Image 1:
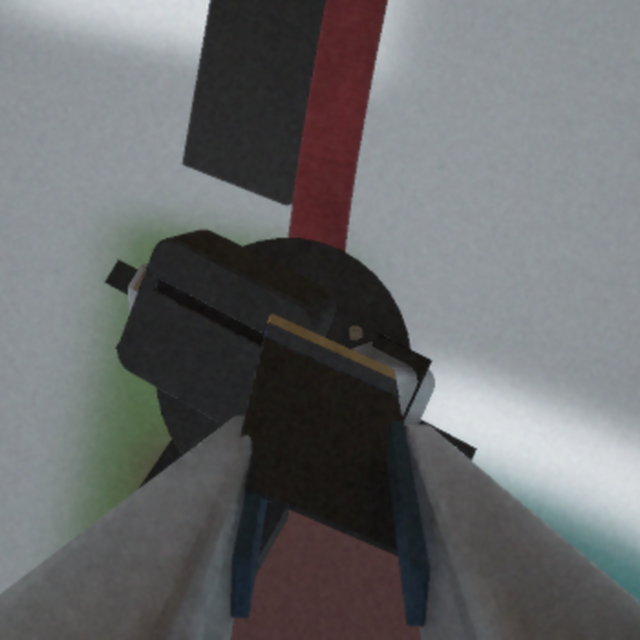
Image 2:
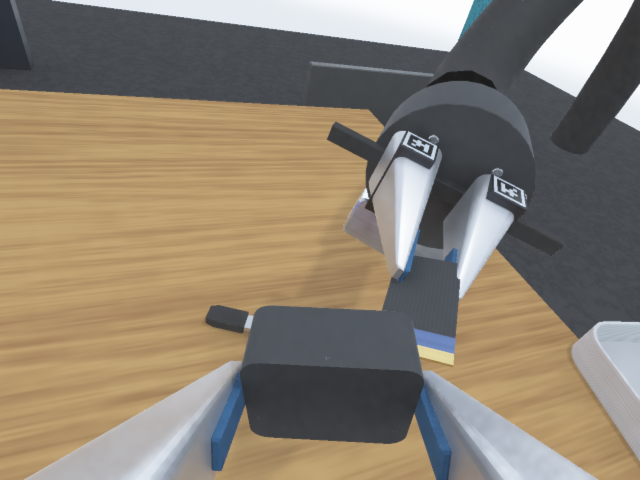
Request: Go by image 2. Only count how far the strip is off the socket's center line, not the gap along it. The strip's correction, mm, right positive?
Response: -25.0 mm
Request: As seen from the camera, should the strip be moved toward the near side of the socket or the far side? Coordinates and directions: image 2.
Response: near
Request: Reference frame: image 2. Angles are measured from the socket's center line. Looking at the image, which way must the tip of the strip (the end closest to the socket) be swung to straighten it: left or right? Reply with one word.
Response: right
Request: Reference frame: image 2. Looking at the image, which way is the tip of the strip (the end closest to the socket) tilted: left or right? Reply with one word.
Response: left
